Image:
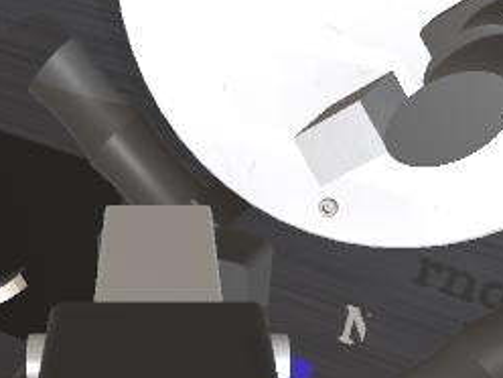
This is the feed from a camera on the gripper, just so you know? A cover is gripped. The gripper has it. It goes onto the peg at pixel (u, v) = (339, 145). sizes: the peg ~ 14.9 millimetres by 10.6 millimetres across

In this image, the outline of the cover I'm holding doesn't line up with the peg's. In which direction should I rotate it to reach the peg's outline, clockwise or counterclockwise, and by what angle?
Counterclockwise, 37.6°.
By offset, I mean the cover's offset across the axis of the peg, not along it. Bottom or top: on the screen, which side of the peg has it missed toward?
bottom
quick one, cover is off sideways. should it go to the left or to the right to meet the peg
to the right
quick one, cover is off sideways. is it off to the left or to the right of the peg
to the left
